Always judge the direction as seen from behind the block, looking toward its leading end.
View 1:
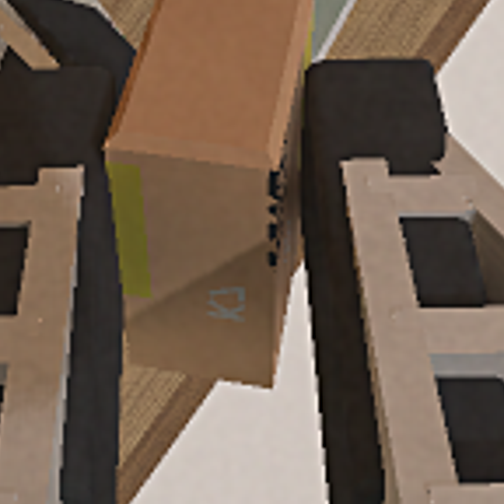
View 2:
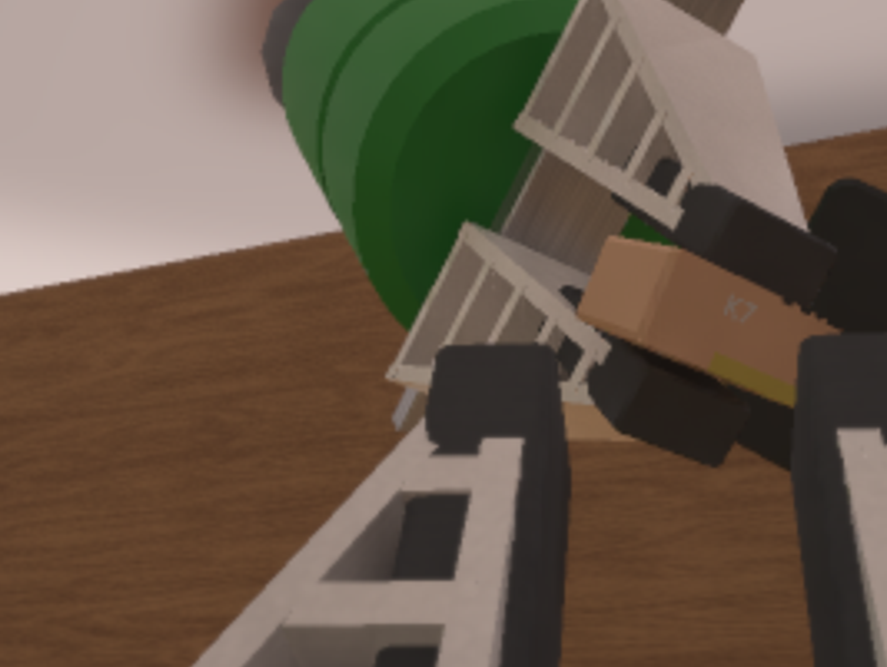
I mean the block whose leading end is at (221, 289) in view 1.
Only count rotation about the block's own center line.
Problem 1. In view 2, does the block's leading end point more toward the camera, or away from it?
Toward

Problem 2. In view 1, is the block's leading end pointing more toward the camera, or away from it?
Away

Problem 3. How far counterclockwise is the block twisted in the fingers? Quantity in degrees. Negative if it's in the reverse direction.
-12.4
